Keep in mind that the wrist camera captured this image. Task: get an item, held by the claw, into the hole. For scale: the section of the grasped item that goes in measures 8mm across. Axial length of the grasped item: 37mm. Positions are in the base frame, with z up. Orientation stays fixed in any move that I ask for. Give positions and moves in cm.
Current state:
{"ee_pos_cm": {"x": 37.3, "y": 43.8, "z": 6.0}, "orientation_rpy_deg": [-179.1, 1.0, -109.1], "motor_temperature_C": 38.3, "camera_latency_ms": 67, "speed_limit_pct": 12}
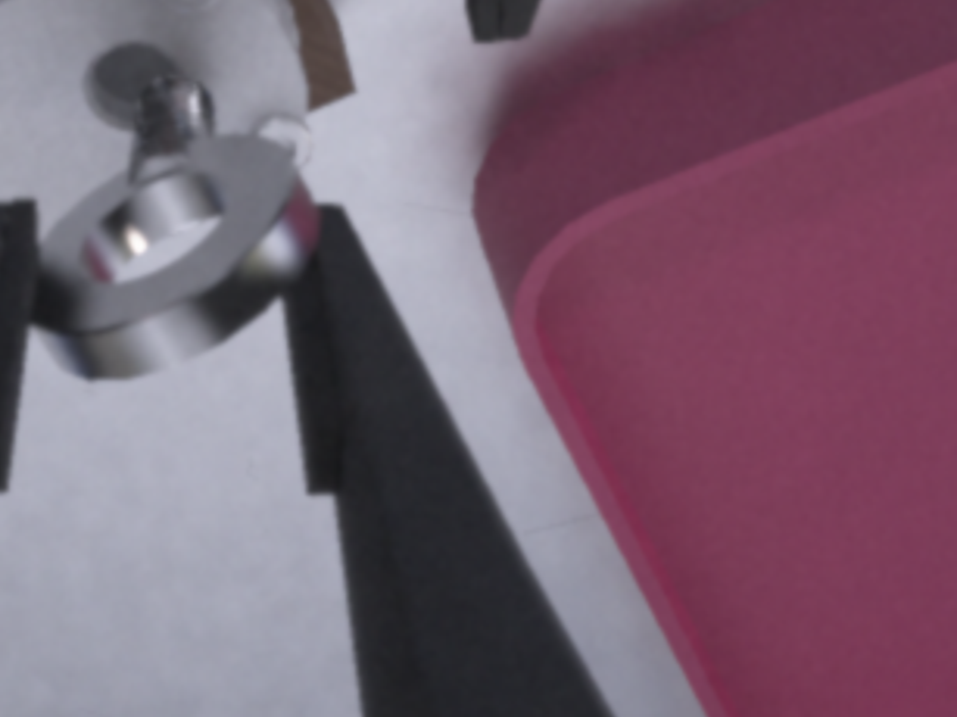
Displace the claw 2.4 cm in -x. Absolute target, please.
{"x": 34.9, "y": 43.8, "z": 6.0}
